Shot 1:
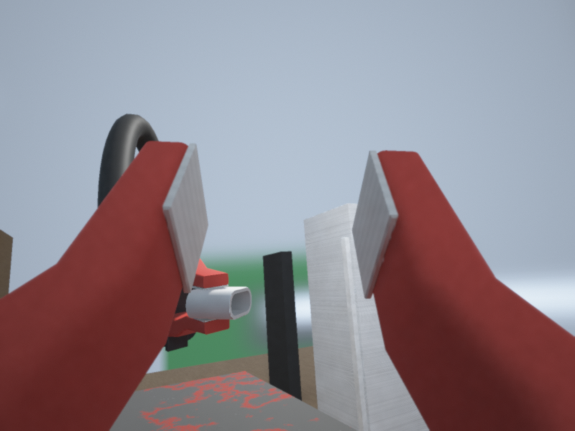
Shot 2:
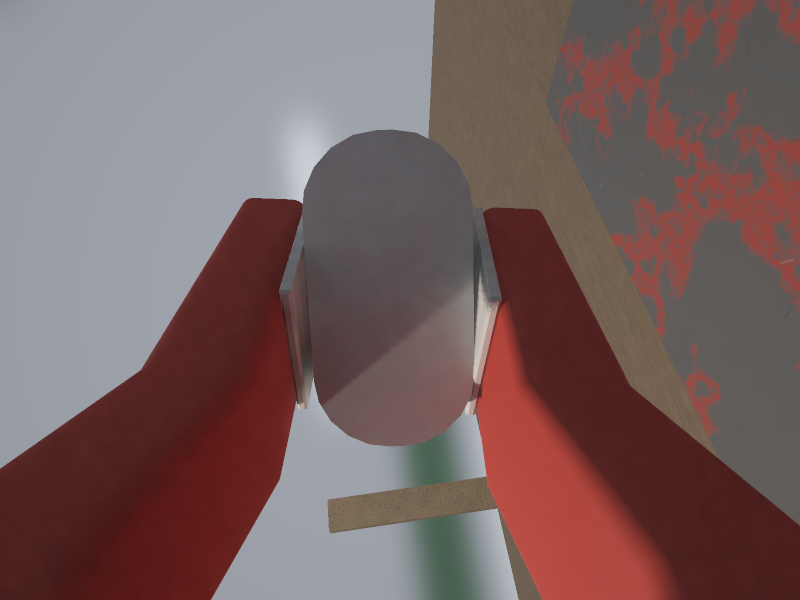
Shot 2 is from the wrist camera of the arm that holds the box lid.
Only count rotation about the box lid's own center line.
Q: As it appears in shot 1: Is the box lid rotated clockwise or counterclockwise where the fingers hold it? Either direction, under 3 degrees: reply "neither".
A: clockwise
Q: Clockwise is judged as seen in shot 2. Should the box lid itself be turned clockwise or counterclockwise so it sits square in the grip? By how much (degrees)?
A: clockwise, 4 degrees
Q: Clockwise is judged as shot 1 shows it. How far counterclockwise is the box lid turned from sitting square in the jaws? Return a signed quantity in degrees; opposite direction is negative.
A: -4
